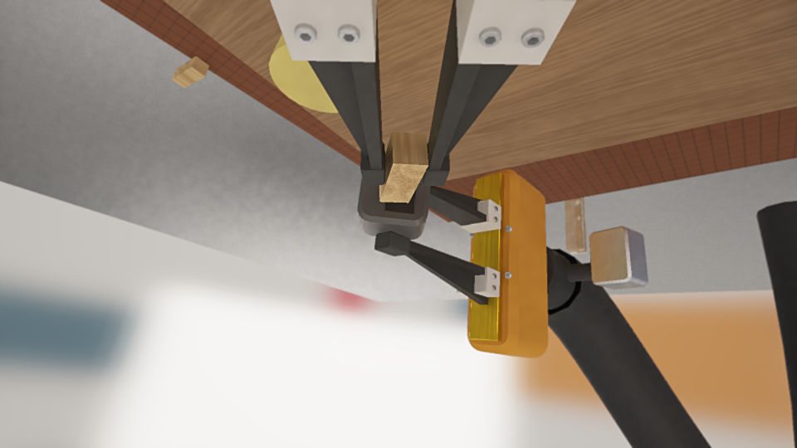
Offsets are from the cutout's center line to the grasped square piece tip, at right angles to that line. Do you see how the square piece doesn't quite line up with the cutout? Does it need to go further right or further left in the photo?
It needs to go further right.
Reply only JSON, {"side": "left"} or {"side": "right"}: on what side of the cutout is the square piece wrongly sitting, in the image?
{"side": "left"}
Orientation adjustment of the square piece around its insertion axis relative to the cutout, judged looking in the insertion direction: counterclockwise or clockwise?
clockwise
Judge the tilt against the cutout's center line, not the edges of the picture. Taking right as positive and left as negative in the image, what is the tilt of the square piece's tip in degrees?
-9°
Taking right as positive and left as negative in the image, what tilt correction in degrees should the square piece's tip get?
9°
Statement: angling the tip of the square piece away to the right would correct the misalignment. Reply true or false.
true
